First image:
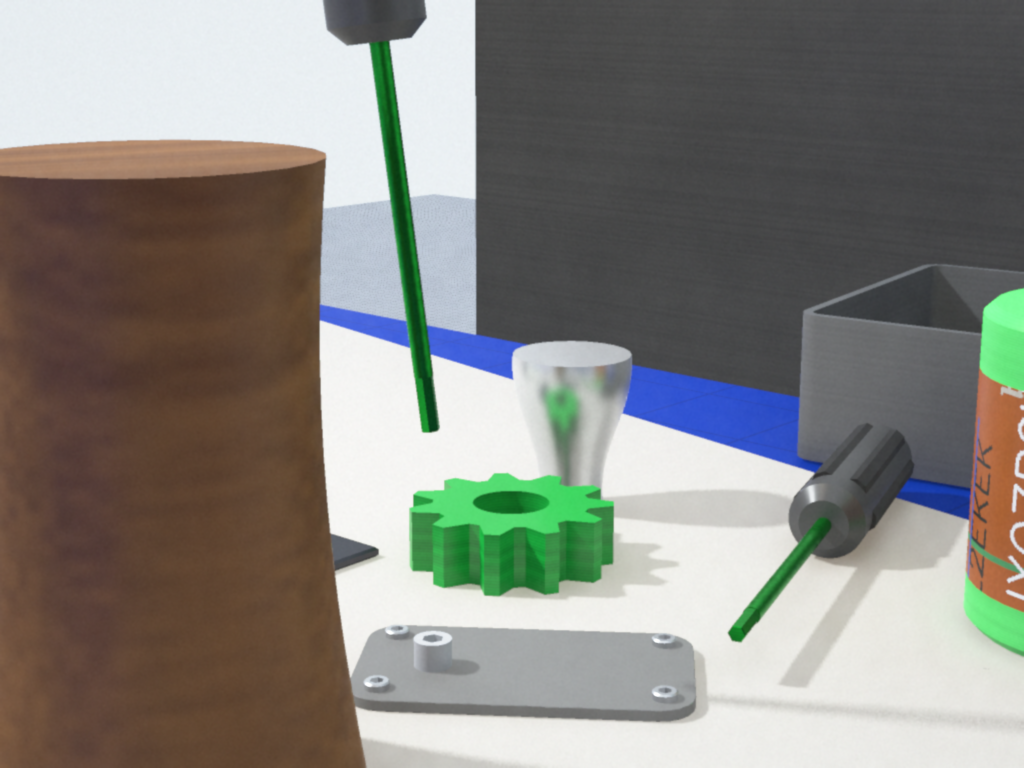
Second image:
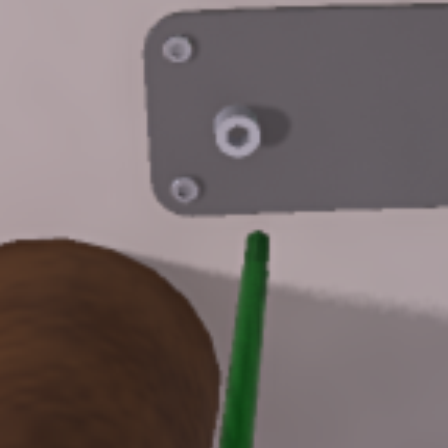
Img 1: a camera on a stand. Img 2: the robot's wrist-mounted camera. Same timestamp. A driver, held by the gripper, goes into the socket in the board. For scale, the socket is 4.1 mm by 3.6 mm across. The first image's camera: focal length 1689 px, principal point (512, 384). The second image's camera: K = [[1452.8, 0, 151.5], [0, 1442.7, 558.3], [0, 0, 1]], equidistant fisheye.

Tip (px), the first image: (431, 431)
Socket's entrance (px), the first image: (432, 638)
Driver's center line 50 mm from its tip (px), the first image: (393, 149)
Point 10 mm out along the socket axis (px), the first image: (432, 586)
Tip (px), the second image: (258, 240)
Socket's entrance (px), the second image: (238, 136)
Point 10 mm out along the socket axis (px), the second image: (242, 160)
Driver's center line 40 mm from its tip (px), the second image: (242, 390)
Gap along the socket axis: 39.1 mm
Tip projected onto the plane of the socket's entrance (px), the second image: (238, 133)
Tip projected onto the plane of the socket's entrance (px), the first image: (433, 637)
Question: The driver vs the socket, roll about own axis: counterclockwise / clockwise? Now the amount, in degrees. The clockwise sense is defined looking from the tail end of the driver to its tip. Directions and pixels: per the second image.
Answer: Hard to tell from this view: somewhere between 16° clockwise and 16° counterclockwise. A closer look or another angle would help.
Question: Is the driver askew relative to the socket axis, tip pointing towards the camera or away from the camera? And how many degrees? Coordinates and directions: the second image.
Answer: Away, 3°
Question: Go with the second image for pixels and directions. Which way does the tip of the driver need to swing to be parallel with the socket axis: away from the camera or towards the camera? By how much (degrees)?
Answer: Towards, 3°
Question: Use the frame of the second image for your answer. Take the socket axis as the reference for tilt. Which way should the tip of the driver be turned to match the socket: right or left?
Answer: Left
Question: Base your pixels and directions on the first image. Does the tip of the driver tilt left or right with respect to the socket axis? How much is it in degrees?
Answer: Right, 7°
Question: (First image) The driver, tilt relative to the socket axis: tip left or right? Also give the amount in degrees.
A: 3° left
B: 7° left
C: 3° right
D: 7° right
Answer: D
